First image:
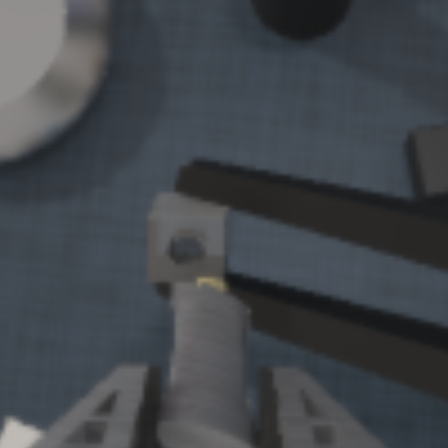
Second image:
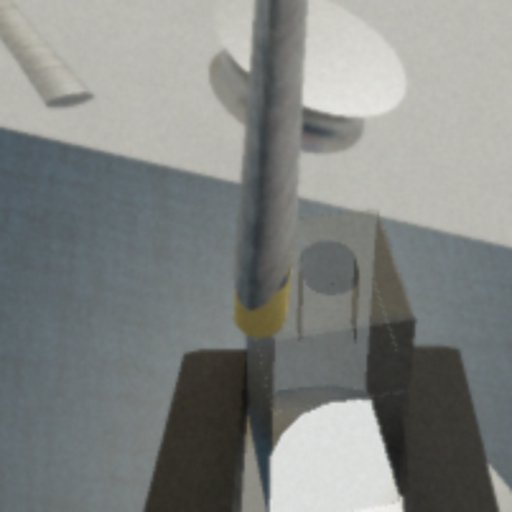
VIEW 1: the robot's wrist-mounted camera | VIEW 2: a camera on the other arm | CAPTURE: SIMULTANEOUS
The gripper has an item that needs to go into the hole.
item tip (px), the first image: [210, 289]
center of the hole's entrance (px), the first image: [186, 251]
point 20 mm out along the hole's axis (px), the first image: [178, 278]
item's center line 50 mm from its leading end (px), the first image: [209, 369]
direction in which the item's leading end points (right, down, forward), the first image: [-0.01, -0.25, 0.97]
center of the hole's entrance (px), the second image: [329, 267]
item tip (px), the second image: [261, 310]
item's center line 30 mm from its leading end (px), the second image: [279, 27]
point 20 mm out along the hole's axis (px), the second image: [338, 86]
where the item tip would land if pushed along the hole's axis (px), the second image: [261, 316]
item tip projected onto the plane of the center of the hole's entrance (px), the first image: [211, 288]
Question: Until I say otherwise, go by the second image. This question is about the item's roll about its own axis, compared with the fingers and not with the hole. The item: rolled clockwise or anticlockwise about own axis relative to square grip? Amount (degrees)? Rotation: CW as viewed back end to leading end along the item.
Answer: clockwise, 19 degrees
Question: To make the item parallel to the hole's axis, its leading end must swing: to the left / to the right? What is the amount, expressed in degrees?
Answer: right, 2 degrees
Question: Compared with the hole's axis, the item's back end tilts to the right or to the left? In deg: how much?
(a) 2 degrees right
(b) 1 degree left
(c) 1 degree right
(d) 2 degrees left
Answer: a
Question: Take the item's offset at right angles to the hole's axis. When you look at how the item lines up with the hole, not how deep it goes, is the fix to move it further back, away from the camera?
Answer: Yes
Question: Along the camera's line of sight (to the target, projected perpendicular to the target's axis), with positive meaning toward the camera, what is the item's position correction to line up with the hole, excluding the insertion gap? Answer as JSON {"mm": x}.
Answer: {"mm": -5.9}
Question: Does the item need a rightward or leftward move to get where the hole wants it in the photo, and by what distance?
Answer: Rightward, 5.8 mm
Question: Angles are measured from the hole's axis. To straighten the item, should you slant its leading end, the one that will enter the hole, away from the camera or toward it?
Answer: toward
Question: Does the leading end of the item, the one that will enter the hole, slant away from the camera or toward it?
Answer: away
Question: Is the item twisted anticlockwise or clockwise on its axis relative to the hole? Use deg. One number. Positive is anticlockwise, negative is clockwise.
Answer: -19
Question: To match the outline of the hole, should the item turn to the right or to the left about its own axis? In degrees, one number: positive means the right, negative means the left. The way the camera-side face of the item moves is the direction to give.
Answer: 19
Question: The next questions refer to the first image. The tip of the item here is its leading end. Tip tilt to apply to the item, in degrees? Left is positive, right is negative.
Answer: -3°
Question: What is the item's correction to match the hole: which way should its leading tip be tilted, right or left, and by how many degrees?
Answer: Right, 3 degrees
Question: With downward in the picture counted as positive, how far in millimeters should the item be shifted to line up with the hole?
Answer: -7.0 mm
